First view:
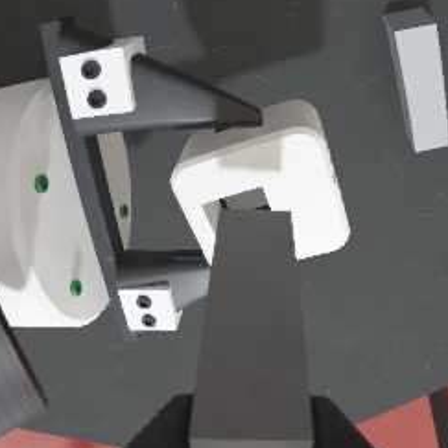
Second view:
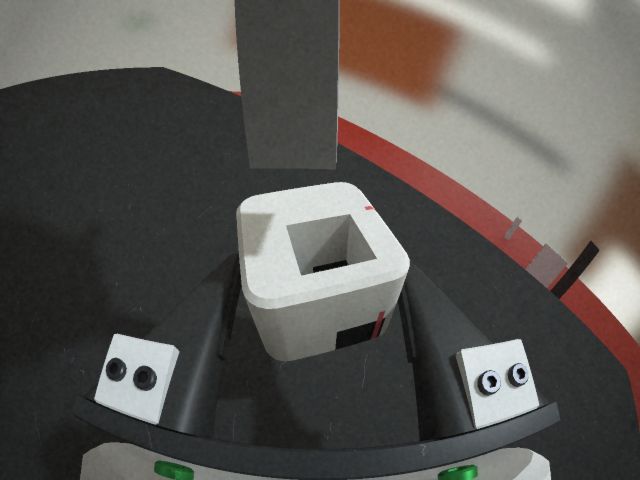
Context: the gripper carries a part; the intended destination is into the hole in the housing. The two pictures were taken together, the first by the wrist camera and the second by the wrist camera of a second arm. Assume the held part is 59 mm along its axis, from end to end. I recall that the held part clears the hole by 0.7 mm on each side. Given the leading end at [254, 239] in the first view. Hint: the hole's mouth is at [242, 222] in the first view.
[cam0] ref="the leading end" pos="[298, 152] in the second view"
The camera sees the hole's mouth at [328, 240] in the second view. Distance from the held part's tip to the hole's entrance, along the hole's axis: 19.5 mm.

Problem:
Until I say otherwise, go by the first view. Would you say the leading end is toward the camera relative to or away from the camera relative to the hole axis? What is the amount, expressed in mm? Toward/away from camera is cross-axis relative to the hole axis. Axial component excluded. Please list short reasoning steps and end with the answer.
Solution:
The first view: leading end at [254, 239], hole at [242, 222]
The second view: leading end at [298, 152], hole at [328, 240]
Let g be the gap along the axis, d the offset away from the first view's camera, and s the offset to the right in the first view
s ≈ 3.4 mm
In the first view it looks 3.5 mm out along the axis: 0.49 g + 0.87 d - 0.02 s = 3.5
In the second view it looks 17.3 mm out along the axis: 0.74 g - 0.09 d + 0.67 s = 17.3
Solving: g = 19.5 mm, d = -6.9 mm
Answer: Toward, 6.9 mm
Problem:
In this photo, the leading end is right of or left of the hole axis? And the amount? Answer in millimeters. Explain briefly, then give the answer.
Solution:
Leading end at [254, 239], hole at [242, 222]
Gap along the axis ≈ 19.5 mm
Pushed straight in, it lands at [258, 200]
Its miss has a component of 13.4 px right
Scale that way ≈ 3.91 px/mm
Offset = 13.4 / 3.91 = 3.4 mm
Answer: Right, 3.4 mm
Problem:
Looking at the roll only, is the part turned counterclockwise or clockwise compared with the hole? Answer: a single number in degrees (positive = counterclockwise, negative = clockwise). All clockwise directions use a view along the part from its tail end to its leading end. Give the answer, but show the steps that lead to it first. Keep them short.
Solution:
Across its leading end, its midline runs from [220, 239] to [289, 240]
Matched to the hole, that would run from [222, 249] to [287, 230]
So it's rolled about 20° clockwise
Answer: -20
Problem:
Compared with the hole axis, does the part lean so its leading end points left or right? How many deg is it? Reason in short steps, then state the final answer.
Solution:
Leading end at [254, 239]
50 mm back along its center line: [251, 421]
If it were straight, that would be at [239, 420]
The difference has a component of 12.3 px right
At about 6.89 px/mm, that's 12.3 / 6.89 = 1.8 mm
Its tail end leans asin(1.8 / 50) = 2° that way, so its leading end points left
Answer: Left, 2 degrees
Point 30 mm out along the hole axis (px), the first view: [232, 290]
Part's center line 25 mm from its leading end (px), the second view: [293, 24]
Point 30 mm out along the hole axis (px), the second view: [330, 106]
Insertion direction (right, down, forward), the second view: [0.01, 0.74, 0.67]
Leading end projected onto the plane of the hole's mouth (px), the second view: [302, 228]
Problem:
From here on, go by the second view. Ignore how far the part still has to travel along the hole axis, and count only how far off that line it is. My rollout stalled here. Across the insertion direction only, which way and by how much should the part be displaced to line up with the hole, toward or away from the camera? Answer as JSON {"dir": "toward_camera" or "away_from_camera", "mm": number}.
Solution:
{"dir": "toward_camera", "mm": 4.7}
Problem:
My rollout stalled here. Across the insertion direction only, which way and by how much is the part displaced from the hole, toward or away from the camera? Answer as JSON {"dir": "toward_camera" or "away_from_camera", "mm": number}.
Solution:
{"dir": "away_from_camera", "mm": 4.7}
